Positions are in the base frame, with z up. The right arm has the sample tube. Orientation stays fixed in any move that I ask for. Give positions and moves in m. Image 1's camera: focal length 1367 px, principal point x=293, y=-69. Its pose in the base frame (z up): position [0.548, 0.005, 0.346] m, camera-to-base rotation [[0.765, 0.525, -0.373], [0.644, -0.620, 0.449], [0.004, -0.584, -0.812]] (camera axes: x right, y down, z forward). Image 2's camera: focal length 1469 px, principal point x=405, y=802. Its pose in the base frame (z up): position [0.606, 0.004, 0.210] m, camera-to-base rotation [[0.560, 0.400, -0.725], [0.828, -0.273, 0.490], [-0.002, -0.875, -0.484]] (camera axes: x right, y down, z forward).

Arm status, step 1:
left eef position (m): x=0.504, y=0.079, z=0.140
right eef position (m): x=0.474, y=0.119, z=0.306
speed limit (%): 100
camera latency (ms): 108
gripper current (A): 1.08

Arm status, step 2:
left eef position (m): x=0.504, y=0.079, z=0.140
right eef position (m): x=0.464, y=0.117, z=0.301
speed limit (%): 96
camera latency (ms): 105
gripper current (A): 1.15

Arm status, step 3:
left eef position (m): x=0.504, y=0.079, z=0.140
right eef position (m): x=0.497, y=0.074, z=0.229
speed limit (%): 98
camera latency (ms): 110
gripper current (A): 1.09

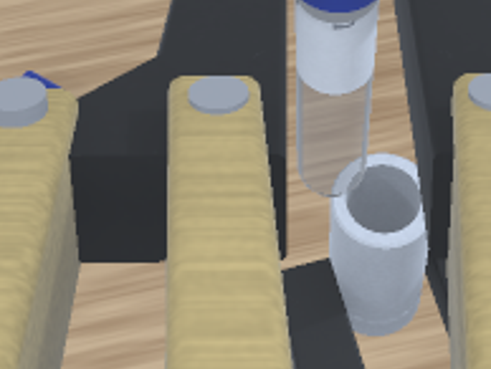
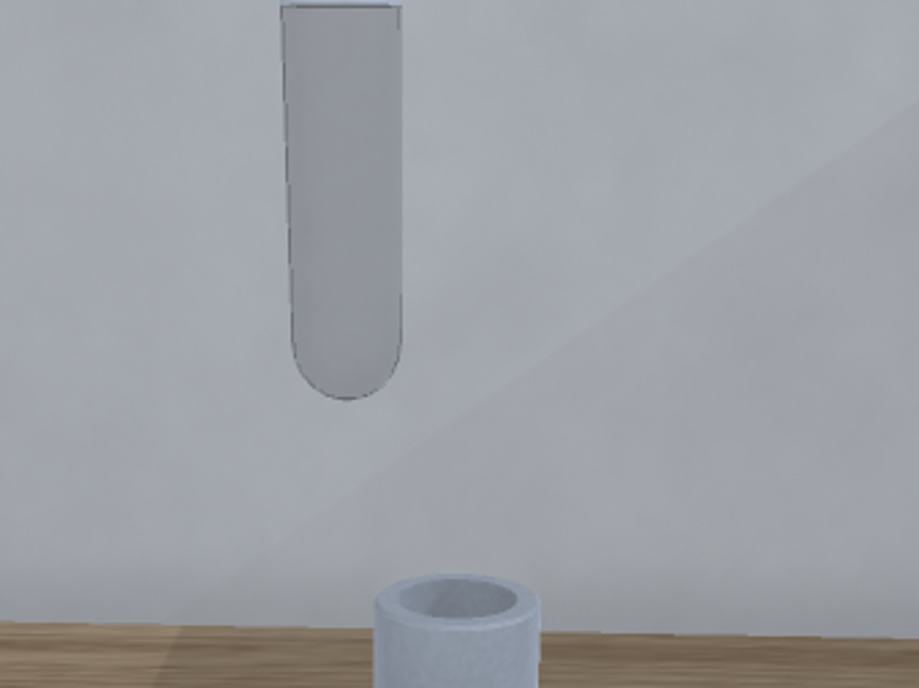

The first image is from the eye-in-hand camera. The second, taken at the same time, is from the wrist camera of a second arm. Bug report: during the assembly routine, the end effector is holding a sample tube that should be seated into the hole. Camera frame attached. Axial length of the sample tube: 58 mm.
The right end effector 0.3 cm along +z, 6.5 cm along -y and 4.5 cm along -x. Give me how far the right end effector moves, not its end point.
x=-0.045, y=-0.065, z=0.003
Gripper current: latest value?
1.09 A
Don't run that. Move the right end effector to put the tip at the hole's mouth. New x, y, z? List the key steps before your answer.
Now at x=0.497, y=0.074, z=0.229
Move by x=0.003, y=0.010, z=-0.019
x: 0.497 + 0.003 = 0.500
y: 0.074 + 0.010 = 0.084
z: 0.229 - 0.019 = 0.210
=> x=0.500, y=0.084, z=0.210
